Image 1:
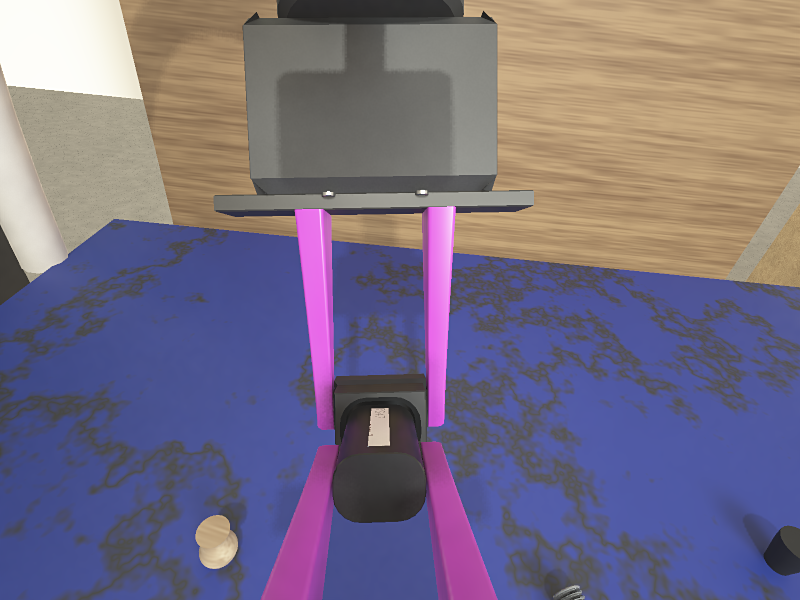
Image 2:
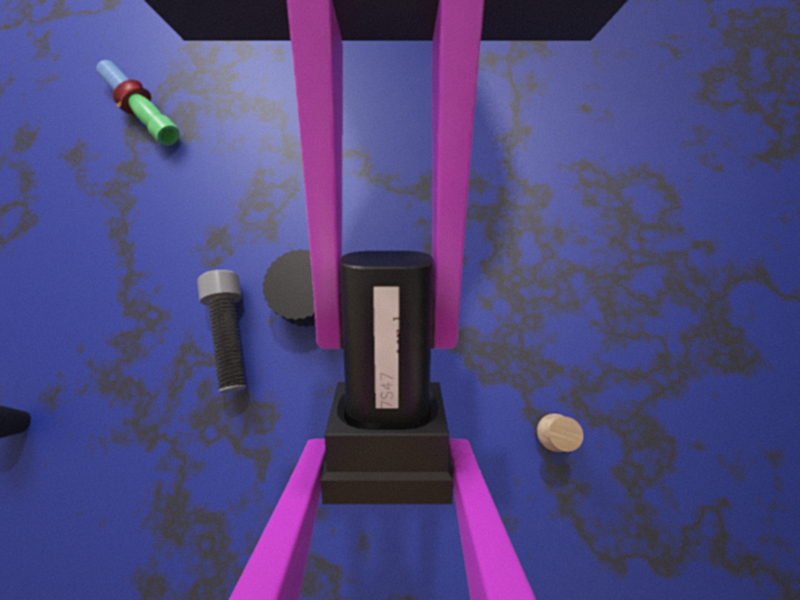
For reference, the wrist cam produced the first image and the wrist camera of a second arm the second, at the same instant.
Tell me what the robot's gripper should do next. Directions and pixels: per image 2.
It's lined up and straight, so slide it straight in.
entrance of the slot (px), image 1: (380, 429)
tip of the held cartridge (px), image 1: (380, 429)
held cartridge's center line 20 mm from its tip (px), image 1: (380, 450)
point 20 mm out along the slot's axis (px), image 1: (380, 450)
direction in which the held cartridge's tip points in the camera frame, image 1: [-0.03, -0.03, 1.00]
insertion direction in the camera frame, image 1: [-0.03, -0.03, 1.00]
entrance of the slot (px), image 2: (387, 404)
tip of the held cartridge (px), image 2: (387, 404)
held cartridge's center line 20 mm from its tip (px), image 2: (387, 343)
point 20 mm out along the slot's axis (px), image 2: (387, 344)
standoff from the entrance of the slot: 0 mm
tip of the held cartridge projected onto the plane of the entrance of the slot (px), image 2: (387, 404)
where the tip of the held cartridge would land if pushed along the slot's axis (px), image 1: (380, 429)
